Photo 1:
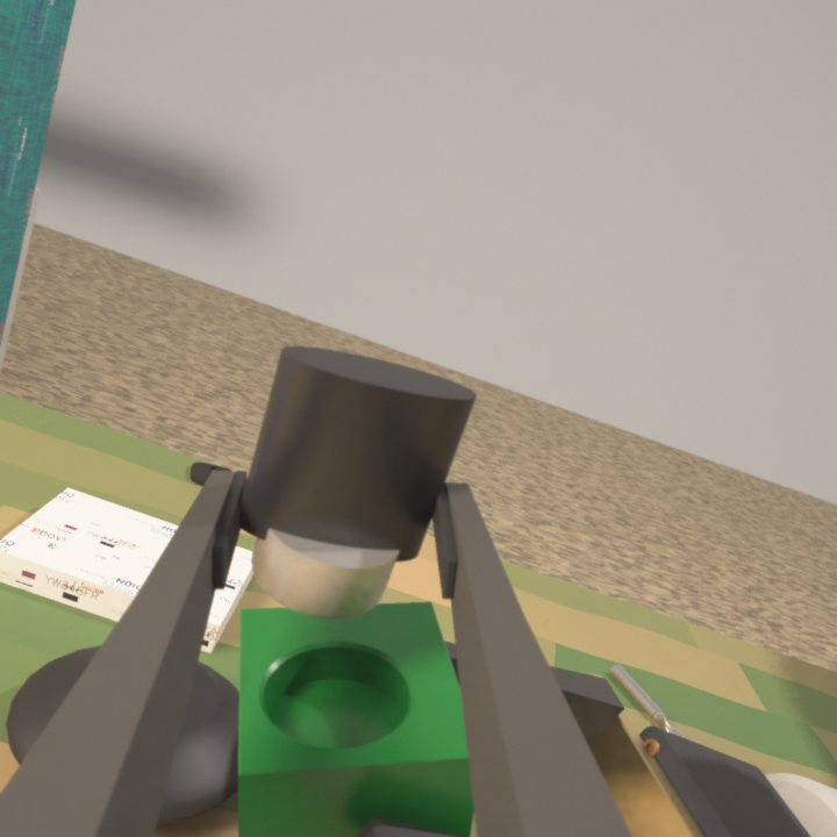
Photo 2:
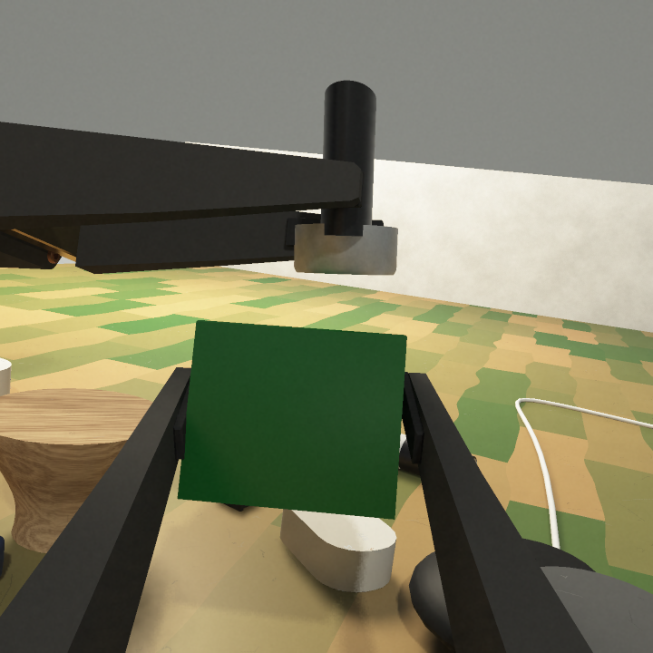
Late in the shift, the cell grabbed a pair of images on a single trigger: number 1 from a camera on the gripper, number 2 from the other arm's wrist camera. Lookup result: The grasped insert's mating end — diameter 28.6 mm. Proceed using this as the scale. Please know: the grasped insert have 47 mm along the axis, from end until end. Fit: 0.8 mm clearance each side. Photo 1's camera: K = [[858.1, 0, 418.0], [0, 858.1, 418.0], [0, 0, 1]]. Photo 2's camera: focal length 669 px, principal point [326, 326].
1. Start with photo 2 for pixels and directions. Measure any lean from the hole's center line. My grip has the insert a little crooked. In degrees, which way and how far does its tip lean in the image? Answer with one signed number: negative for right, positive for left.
-3°
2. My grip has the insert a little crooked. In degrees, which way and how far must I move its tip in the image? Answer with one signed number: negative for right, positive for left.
3°
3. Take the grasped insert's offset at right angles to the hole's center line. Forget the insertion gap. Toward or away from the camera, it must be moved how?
Toward the camera
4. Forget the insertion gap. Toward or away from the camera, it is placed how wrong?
Too far away from the camera
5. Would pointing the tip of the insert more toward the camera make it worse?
No
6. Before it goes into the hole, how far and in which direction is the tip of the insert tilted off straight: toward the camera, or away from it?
12° away from the camera
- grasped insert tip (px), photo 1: [317, 577]
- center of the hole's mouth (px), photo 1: [337, 690]
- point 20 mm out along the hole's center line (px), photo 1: [342, 610]
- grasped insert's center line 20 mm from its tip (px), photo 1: [343, 496]
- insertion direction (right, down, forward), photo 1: [-0.08, 0.92, 0.39]
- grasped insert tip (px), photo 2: [344, 273]
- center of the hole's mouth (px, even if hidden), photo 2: [293, 338]
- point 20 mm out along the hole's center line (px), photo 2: [300, 266]
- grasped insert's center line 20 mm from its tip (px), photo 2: [347, 201]
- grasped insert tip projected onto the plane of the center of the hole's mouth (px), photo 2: [339, 342]
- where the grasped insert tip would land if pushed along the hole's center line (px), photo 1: [314, 652]
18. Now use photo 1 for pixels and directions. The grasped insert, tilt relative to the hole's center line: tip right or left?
left
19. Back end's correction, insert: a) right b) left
b
